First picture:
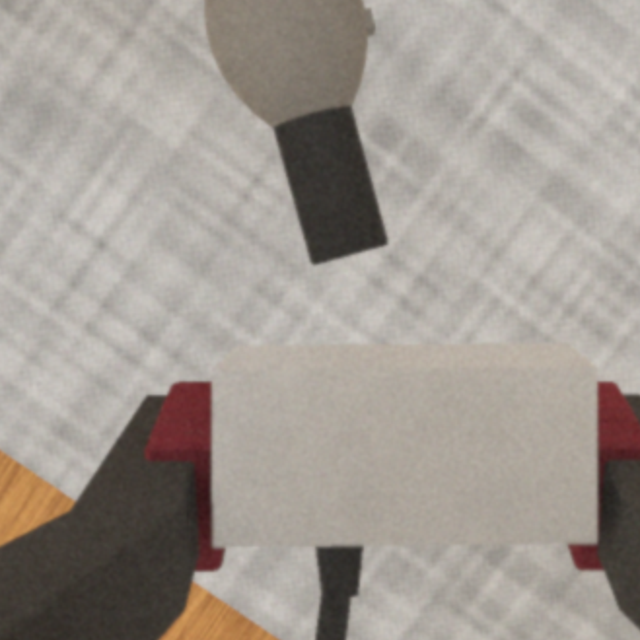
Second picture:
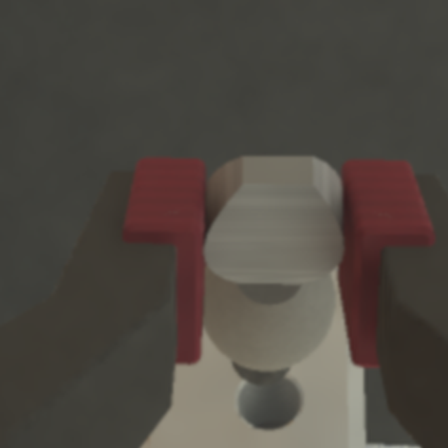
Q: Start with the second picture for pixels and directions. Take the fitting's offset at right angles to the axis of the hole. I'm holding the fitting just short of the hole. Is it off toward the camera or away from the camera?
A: It's off away from the camera.
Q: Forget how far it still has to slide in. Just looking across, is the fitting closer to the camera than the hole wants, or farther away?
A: farther away
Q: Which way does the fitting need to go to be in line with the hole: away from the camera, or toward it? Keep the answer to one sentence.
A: It needs to go toward the camera.
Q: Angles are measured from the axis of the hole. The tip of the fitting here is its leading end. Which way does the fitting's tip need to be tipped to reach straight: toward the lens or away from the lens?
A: Toward the lens, by 16°.
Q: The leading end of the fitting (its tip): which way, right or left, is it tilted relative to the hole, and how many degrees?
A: Left, 3°
